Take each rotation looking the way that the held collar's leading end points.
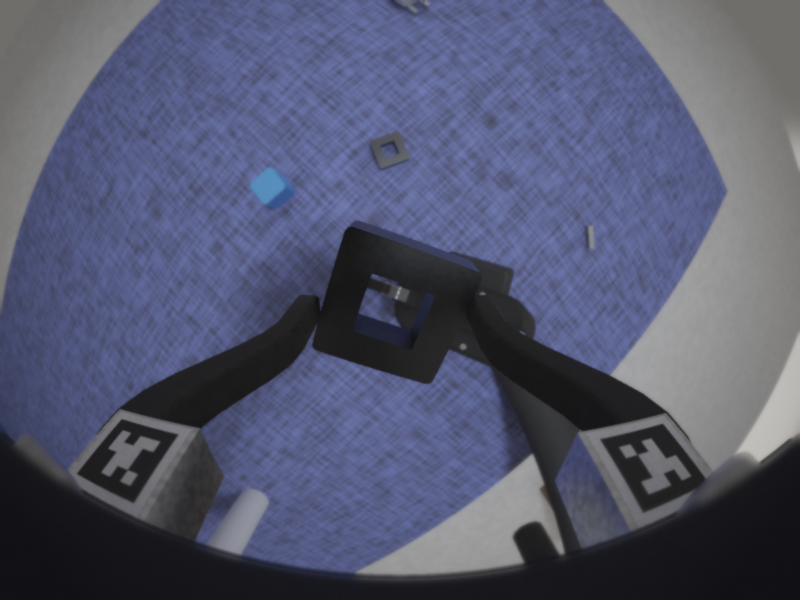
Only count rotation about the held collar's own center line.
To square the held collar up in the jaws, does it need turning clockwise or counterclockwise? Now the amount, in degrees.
Counterclockwise, 19.9°
